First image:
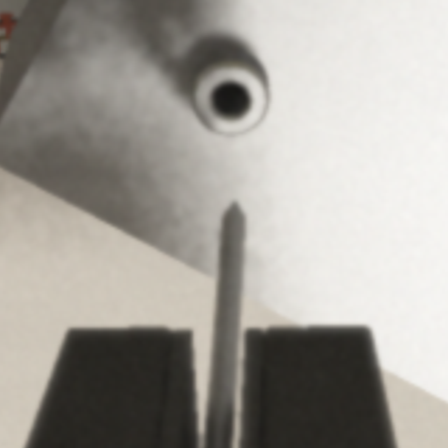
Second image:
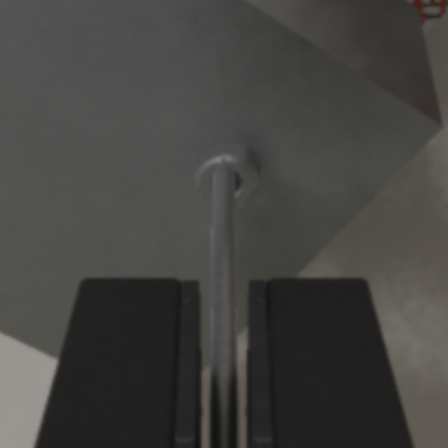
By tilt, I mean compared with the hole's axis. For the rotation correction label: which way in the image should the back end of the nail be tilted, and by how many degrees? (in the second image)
Left, 3°
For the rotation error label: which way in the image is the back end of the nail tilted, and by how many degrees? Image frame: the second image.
Right, 3°
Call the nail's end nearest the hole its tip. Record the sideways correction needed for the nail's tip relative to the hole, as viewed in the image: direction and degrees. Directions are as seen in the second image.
Right, 3°
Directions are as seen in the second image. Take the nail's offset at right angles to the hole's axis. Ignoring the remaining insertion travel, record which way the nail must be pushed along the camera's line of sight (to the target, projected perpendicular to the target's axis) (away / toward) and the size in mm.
Away, 6.7 mm
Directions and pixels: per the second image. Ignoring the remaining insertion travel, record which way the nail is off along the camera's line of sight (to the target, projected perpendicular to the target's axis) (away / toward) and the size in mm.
Toward, 6.7 mm
